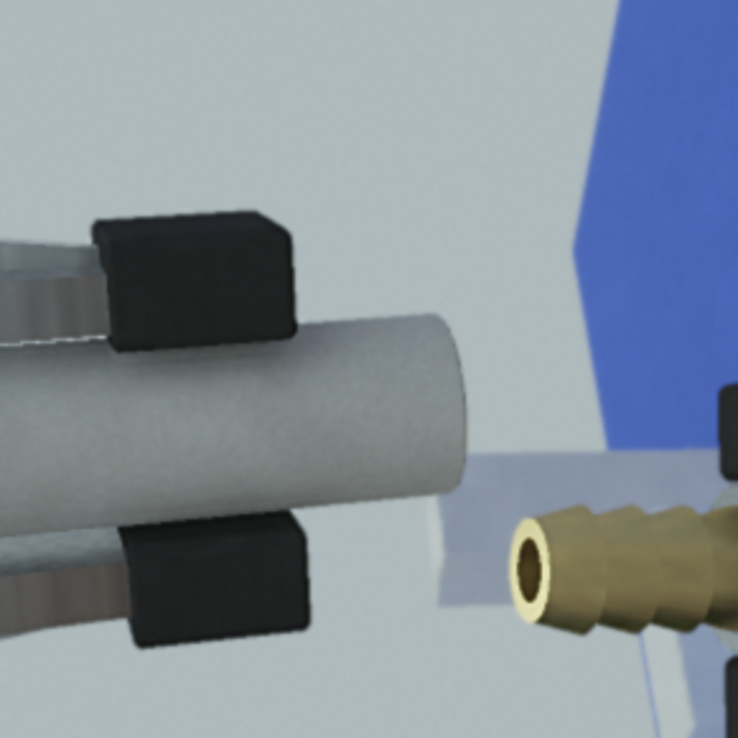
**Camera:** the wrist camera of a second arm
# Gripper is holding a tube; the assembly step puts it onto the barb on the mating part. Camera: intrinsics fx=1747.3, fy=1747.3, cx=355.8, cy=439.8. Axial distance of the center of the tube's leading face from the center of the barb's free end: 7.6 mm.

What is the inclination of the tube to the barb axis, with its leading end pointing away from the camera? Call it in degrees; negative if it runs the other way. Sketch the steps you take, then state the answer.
If it were straight, the tube would be seen about 71° from end-on
It's seen about 76° from end-on
Its tail end leans 76 - 71 = 5° away from the camera, so its leading end points towards the camera
Answer: -5
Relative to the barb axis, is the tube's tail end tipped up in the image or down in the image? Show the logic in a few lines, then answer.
Leading end at [443, 403]
30 mm back along its center line: [109, 432]
If it were straight, that would be at [111, 396]
The difference has a component of 34.4 px down in the image
At about 11.59 px/mm, that's 34.4 / 11.59 = 3.0 mm
Its tail end leans asin(3.0 / 30) = 6° that way, so its leading end points up in the image
Answer: Down
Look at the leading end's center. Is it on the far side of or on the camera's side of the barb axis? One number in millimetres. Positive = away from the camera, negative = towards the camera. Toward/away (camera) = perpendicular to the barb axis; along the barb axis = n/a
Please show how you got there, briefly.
Leading end at [443, 403], barb at [529, 570]
Gap along the axis ≈ 7.6 mm
Pushed straight on, it lands at [521, 404]
Its miss has a component of 8.0 px away from the camera
Scale that way ≈ 4.12 px/mm
Offset = 8.0 / 4.12 = 1.9 mm
Answer: 1.9
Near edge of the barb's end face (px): [549, 572]
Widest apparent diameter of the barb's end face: 103 px
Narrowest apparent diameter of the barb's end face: 39 px
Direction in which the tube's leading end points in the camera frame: [0.98, -0.09, 0.20]
